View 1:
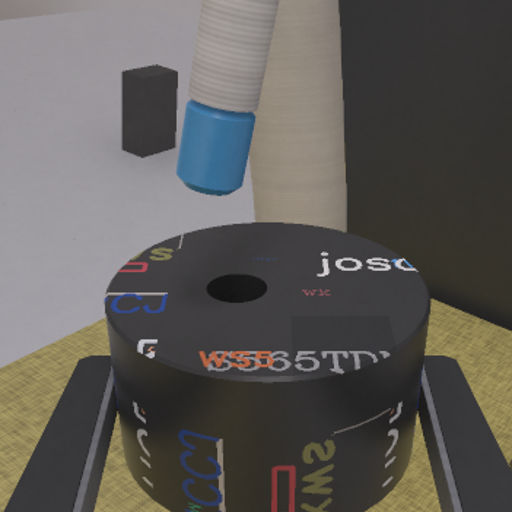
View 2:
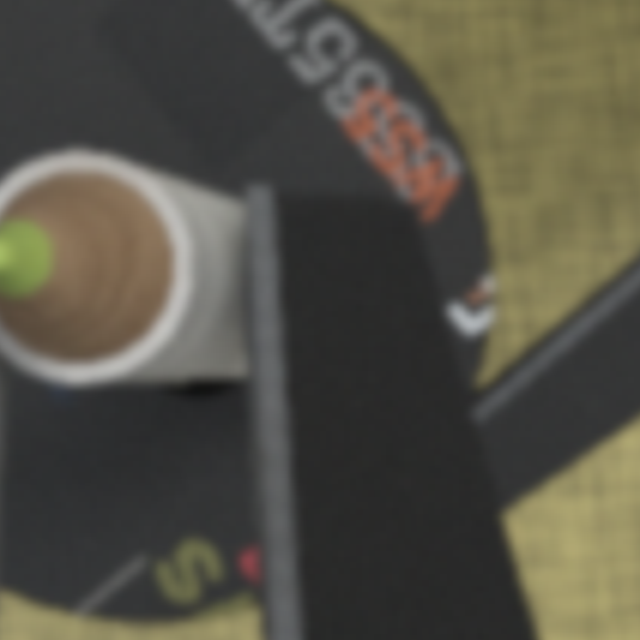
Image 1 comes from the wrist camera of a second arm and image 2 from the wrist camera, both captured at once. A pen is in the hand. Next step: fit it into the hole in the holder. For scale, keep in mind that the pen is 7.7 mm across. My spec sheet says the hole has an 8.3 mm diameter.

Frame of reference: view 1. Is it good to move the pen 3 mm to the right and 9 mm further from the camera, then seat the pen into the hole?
Not yet. Swing the pen's rear end 12 degrees to the left and 2 degrees nearer to the camera, pivoting on its leading end. Then make that move, and slide it straight in.
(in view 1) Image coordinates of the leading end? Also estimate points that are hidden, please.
(207, 186)
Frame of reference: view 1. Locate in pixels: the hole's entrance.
(236, 287)
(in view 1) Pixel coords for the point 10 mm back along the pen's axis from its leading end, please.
(223, 98)
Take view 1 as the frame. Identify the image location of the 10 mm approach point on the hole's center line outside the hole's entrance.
(235, 219)
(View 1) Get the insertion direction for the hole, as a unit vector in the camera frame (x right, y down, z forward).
[0.00, 0.84, 0.55]
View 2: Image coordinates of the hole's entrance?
(197, 334)
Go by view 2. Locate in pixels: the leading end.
(347, 308)
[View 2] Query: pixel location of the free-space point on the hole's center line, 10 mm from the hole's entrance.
(201, 352)
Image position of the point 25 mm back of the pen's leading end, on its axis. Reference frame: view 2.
(294, 300)
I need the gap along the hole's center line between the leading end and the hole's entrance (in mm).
18 mm
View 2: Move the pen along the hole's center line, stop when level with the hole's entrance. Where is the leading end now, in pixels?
(328, 278)
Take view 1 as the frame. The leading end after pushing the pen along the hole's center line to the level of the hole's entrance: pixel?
(213, 320)
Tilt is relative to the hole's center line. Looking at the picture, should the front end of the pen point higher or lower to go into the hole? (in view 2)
higher
